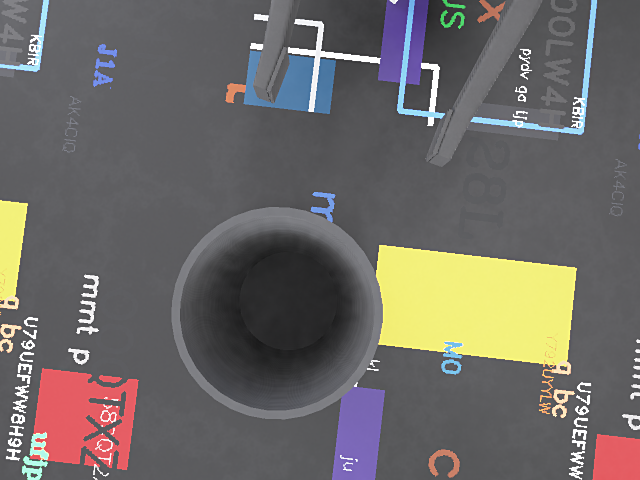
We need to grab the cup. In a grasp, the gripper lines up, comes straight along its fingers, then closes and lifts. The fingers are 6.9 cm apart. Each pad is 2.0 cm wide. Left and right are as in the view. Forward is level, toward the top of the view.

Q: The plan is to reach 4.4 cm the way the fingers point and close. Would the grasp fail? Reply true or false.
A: true
